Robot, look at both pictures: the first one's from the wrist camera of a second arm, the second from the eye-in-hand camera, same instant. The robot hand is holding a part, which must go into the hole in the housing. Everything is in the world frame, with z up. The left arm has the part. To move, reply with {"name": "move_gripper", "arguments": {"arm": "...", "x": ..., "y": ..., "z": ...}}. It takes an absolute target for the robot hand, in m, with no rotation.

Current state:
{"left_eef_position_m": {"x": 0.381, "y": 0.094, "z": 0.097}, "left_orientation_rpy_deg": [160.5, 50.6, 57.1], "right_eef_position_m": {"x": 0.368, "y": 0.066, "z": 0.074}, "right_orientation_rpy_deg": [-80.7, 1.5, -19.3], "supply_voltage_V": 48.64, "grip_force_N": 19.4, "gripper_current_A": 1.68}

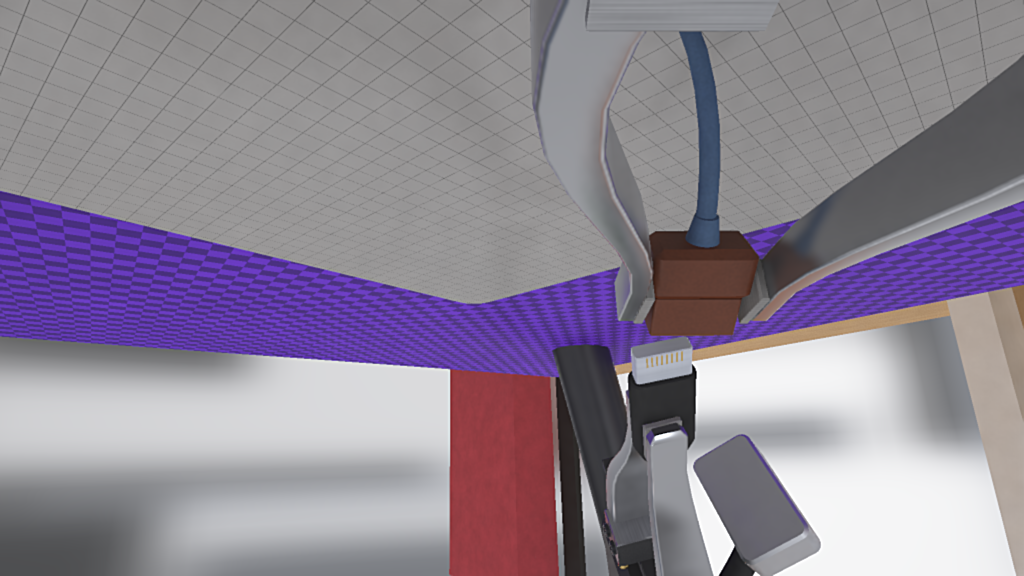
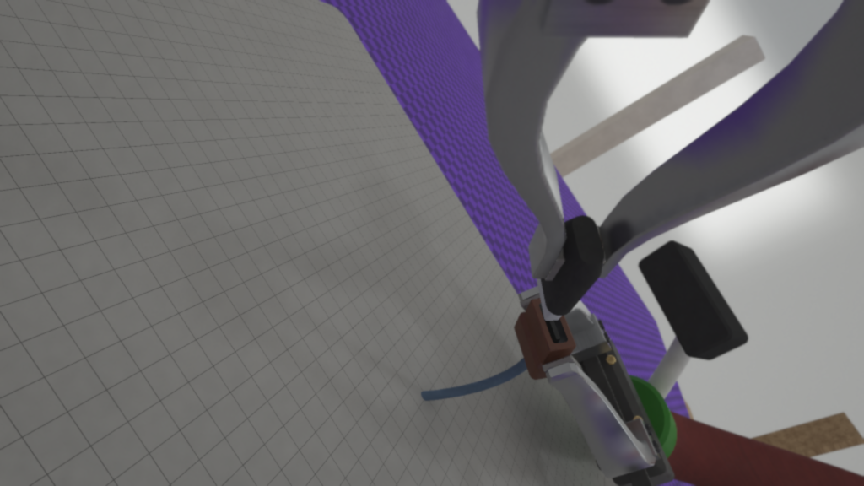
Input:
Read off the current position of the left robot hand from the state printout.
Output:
{"x": 0.381, "y": 0.094, "z": 0.097}
